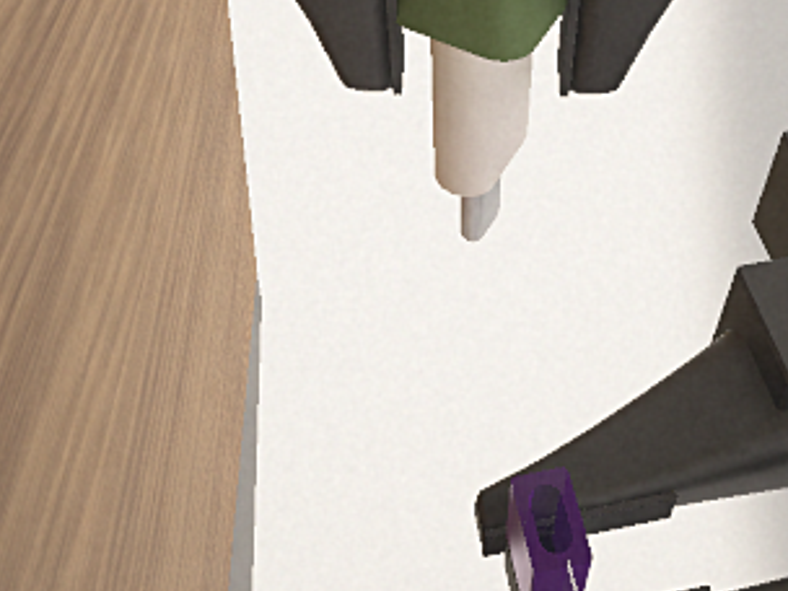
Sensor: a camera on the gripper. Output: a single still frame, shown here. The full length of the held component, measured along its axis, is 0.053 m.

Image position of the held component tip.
(480, 222)
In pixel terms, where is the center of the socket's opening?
(550, 518)
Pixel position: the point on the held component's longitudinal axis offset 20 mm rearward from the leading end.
(482, 104)
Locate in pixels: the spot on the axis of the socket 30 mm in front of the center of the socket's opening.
(575, 362)
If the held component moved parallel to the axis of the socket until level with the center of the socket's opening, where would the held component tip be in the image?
(479, 243)
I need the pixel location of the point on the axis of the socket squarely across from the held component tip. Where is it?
(553, 500)
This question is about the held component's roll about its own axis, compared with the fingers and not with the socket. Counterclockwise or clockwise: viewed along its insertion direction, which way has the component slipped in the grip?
It has slipped clockwise in the grip.
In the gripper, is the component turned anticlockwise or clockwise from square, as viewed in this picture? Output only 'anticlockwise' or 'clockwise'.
clockwise
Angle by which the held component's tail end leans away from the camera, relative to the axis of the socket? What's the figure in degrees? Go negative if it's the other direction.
0
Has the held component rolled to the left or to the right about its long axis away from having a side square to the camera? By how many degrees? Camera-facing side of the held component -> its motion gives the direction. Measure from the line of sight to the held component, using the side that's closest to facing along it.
27° left
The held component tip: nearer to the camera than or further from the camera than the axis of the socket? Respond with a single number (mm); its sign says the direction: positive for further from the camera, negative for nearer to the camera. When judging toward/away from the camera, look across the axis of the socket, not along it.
33.2
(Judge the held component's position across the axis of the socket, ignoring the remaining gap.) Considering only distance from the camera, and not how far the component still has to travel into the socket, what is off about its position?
It is too far from the camera
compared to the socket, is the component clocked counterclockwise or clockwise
clockwise
